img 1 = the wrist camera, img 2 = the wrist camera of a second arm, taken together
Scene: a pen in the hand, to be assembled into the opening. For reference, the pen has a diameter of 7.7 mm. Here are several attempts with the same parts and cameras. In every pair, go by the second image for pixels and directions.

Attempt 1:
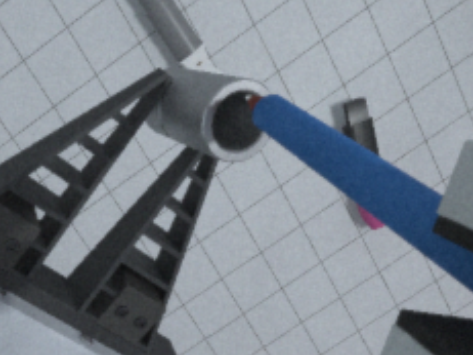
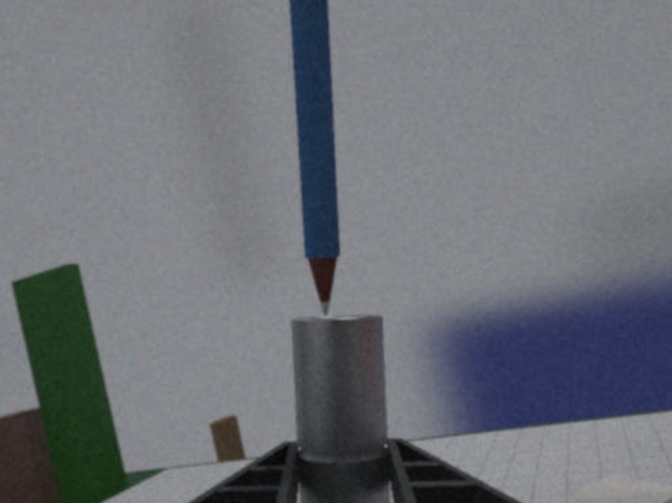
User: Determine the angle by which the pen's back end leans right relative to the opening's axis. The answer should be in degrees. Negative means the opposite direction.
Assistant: 0
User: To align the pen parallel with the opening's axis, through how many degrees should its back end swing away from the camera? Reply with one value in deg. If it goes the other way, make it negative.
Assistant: 10
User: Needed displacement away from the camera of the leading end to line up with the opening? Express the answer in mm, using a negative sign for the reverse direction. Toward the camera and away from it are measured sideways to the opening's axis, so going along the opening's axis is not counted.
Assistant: -5.2
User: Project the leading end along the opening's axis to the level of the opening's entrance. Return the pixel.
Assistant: (325,316)

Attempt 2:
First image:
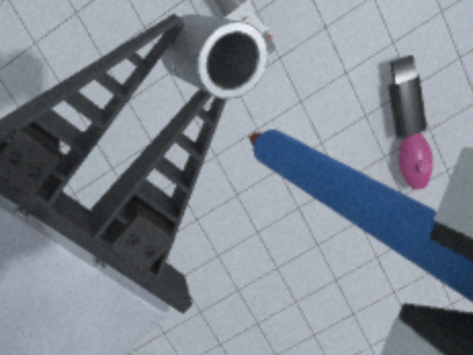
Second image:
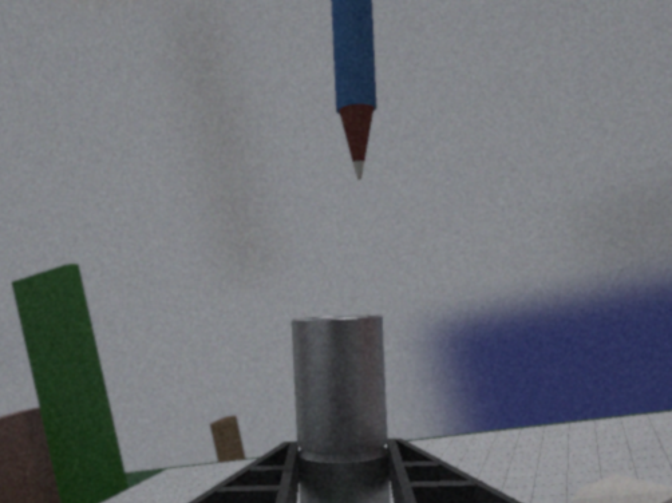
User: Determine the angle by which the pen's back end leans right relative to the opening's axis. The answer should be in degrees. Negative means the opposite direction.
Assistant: 0
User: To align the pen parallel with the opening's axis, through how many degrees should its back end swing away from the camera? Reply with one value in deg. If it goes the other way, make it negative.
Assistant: 0
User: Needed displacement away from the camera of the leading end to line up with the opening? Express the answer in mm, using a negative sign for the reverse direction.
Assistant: 12.9
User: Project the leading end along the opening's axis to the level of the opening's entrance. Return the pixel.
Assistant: (365,316)
